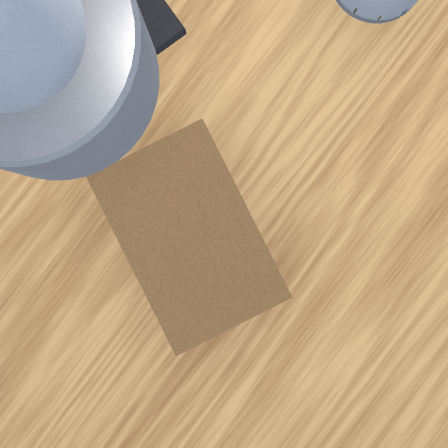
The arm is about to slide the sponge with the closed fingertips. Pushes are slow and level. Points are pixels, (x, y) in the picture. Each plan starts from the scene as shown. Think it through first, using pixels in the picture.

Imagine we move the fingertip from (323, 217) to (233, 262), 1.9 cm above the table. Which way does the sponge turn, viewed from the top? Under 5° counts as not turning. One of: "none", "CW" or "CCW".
Center of mass: (190, 236)
Looking along the push, its line passes 2.2 cm left of the center of mass.
Pushing on the left turns it clockwise.
Answer: CW

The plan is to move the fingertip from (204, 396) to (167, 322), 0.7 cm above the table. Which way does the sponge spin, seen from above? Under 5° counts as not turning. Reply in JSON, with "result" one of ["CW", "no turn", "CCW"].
Center of mass: (190, 236)
Looking along the push, its line passes 3.3 cm left of the center of mass.
Pushing on the left turns it clockwise.
Answer: {"result": "CW"}

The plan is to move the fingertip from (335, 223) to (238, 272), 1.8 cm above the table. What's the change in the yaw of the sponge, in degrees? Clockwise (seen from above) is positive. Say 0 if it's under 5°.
Center of mass: (190, 236)
Looking along the push, its line passes 2.8 cm left of the center of mass.
Pushing on the left turns it clockwise.
Answer: 20

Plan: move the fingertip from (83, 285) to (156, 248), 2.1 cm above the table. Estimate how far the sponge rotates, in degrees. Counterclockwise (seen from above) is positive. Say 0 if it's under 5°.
Center of mass: (190, 236)
Looking along the push, its line passes 0.2 cm left of the center of mass.
That leaves almost no lever to turn it.
Answer: 0
